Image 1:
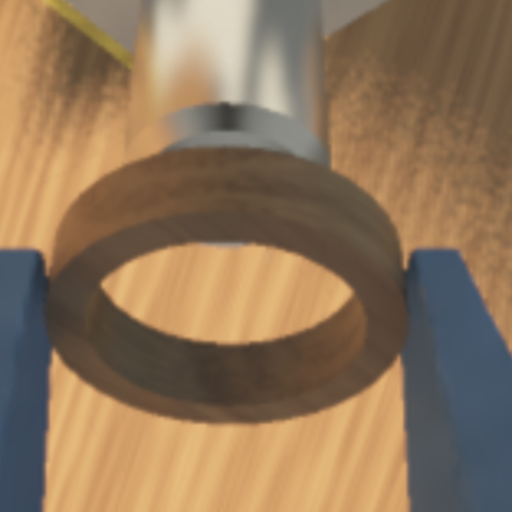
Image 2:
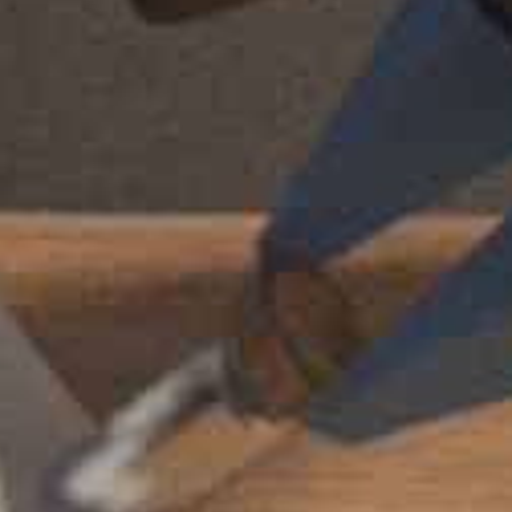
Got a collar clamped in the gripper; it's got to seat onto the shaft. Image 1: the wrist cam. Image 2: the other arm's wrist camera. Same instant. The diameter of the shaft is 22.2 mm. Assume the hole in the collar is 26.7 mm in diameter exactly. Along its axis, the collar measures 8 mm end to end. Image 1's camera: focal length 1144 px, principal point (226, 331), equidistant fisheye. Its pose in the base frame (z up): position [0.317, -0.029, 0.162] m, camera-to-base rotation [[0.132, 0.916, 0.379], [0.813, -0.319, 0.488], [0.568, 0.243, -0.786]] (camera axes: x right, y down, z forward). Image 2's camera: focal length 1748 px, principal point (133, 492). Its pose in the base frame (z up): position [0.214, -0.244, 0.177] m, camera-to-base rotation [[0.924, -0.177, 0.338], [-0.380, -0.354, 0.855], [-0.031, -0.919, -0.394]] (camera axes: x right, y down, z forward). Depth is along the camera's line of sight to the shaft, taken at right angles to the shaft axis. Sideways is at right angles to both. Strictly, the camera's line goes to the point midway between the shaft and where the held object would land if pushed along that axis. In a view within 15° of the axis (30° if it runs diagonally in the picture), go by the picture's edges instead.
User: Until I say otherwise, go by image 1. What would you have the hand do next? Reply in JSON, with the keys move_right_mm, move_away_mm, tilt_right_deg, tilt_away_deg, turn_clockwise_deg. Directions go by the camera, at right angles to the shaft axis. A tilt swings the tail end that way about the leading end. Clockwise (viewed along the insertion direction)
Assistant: {"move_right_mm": -0.3, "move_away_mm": -0.2, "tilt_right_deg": 1, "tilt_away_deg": 0, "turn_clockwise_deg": 0}
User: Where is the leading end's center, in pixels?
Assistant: (227, 266)
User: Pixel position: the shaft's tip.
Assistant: (226, 192)
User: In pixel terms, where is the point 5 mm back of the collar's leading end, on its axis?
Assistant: (226, 306)
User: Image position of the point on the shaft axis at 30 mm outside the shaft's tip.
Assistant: (220, 447)
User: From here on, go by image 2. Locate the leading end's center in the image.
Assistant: (292, 355)
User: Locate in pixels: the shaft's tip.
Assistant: (254, 383)
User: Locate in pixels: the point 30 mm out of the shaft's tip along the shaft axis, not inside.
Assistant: (376, 295)
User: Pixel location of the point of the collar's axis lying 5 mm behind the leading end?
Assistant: (312, 341)
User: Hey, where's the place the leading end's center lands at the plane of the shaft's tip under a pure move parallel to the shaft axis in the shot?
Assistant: (255, 382)
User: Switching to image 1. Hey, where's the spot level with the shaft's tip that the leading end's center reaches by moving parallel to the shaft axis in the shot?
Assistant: (229, 193)
